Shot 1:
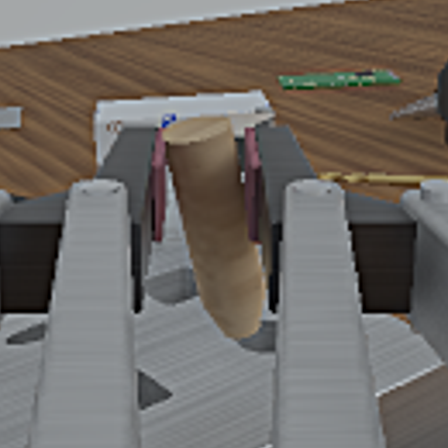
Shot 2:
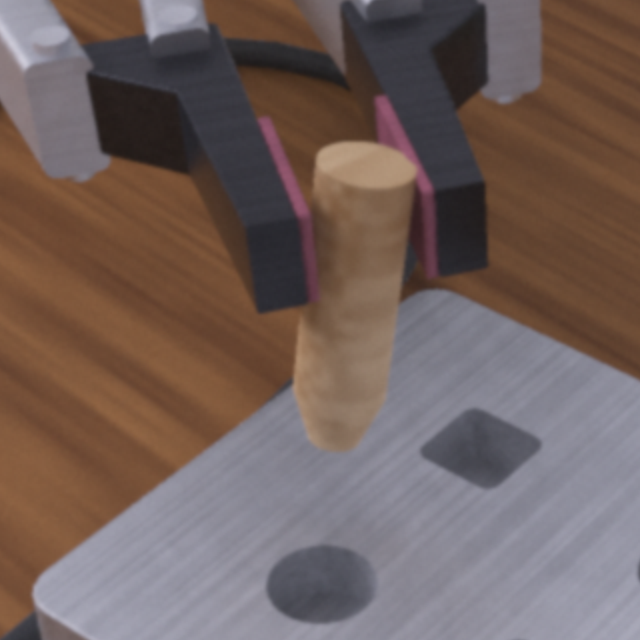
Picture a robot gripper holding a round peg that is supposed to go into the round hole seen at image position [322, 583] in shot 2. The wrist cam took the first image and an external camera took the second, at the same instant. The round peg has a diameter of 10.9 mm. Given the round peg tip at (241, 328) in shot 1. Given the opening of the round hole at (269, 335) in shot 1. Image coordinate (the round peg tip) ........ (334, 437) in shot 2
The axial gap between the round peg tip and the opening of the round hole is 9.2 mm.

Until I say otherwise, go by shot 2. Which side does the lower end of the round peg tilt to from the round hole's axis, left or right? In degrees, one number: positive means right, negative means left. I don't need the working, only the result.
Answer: -8
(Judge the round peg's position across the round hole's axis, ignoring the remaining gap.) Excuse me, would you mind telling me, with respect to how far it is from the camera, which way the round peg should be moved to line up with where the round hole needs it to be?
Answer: Nearer the camera
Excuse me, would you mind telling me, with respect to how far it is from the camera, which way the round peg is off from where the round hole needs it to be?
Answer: Too far from the camera
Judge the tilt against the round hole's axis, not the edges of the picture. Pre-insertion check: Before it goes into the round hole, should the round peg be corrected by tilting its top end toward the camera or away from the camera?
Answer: Its top end should be tilted 6° toward the camera.
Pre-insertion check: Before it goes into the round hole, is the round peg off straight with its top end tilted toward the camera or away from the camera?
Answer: Its top end is tilted 6° away from the camera.
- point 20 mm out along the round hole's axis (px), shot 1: (266, 234)
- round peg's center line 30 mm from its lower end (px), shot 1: (203, 163)
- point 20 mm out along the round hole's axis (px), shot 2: (314, 455)
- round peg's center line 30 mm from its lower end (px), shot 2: (361, 213)
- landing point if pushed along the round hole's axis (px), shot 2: (337, 494)
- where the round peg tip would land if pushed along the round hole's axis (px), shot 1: (243, 377)
